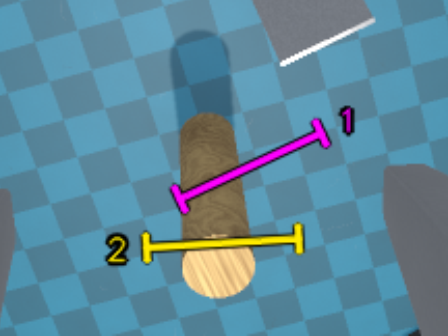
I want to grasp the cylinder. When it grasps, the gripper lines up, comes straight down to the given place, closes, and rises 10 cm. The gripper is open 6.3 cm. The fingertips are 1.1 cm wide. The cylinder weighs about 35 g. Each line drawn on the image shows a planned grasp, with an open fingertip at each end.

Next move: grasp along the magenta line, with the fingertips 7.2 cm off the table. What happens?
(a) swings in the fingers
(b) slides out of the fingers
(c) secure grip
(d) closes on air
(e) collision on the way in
e
